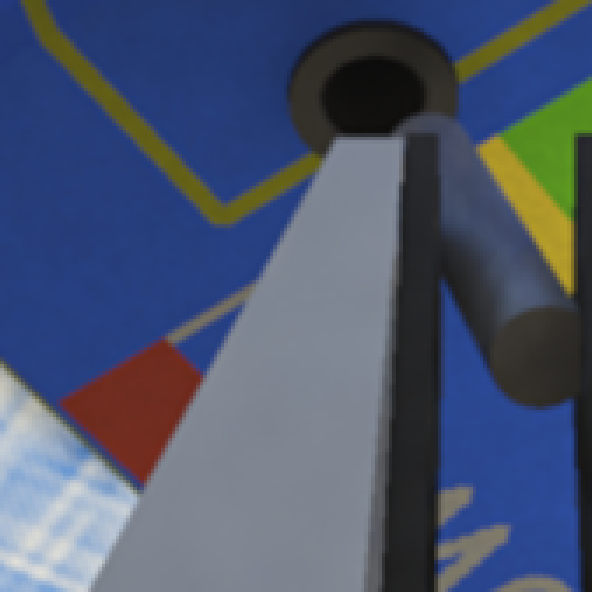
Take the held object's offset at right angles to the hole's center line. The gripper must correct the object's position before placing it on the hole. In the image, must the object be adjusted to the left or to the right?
To the left
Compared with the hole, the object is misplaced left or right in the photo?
Right
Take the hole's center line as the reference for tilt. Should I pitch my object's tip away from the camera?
No.
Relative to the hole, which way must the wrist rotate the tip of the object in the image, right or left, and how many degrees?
Right, 7.7 degrees
